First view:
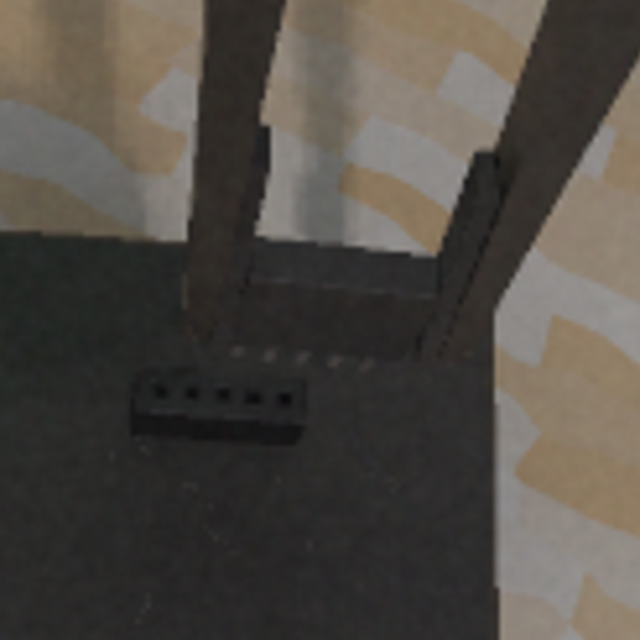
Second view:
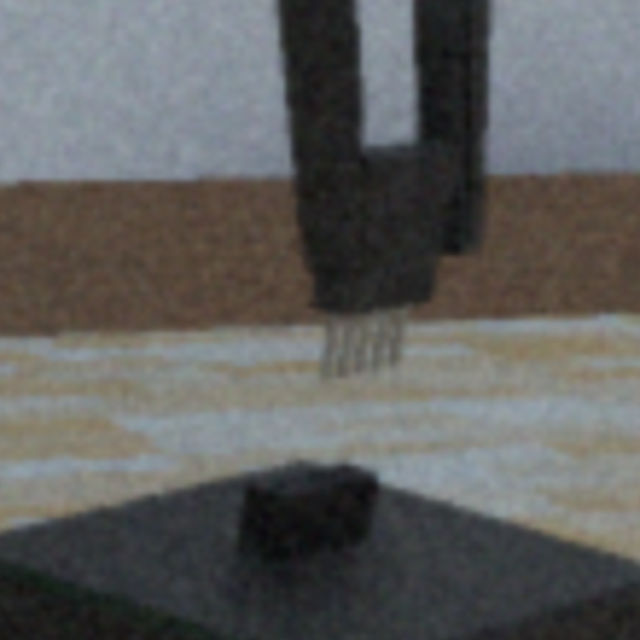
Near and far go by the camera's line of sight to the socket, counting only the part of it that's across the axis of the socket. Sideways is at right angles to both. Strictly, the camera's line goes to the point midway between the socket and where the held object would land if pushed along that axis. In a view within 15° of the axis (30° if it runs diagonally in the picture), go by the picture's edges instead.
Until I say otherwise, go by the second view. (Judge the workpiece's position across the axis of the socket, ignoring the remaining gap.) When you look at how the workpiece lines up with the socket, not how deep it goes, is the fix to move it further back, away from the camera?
No

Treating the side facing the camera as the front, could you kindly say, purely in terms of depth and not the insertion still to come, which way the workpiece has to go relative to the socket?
Toward the front

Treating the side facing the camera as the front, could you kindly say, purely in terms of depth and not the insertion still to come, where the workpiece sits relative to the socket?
Behind it

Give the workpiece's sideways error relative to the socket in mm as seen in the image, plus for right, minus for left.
+3.2 mm
